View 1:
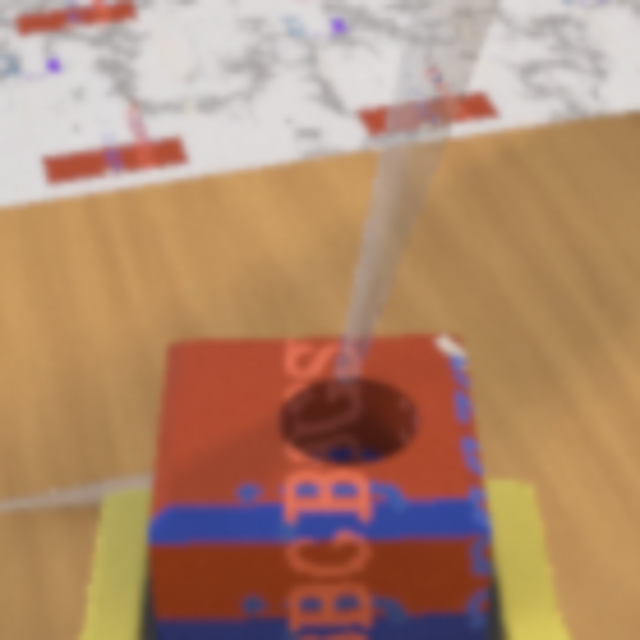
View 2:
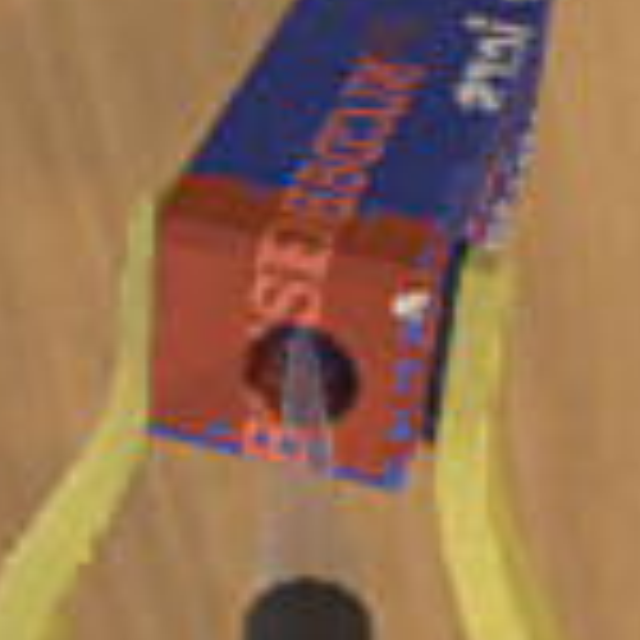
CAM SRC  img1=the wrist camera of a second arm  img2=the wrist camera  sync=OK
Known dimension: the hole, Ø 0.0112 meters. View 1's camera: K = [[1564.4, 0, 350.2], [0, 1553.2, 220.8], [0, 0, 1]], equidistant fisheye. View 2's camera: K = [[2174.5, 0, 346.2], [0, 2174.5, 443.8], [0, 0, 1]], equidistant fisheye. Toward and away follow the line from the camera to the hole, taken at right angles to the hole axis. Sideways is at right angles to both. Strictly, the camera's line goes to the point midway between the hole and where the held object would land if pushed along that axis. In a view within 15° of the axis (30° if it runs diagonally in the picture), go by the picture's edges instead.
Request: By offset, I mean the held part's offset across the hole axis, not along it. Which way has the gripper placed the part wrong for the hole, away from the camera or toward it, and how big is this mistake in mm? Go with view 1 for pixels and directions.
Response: Away from the camera, 4.9 mm.
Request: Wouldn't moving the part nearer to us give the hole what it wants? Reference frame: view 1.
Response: Yes
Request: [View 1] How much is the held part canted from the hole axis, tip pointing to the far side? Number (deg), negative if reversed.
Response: -9
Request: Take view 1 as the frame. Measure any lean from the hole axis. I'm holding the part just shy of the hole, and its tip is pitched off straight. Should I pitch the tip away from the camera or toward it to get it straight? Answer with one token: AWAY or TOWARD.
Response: AWAY
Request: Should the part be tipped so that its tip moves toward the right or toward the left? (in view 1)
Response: Its tip should move toward the right.
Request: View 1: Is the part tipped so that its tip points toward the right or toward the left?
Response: Its tip points toward the left.
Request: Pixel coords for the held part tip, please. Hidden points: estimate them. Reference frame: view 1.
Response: (345, 378)
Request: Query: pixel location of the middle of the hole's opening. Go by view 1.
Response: (349, 419)
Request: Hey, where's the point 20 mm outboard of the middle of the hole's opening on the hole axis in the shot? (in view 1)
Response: (347, 201)
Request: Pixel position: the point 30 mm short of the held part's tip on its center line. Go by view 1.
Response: (446, 30)
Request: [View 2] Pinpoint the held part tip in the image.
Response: (302, 333)
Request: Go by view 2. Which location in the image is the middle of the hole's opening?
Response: (301, 375)
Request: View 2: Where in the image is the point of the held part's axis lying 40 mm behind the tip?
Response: (306, 579)
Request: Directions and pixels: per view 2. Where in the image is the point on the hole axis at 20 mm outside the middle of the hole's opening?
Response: (237, 509)
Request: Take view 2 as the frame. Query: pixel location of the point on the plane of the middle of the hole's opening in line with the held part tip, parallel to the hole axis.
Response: (303, 331)
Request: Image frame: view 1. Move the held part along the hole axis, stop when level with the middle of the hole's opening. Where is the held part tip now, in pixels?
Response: (345, 381)
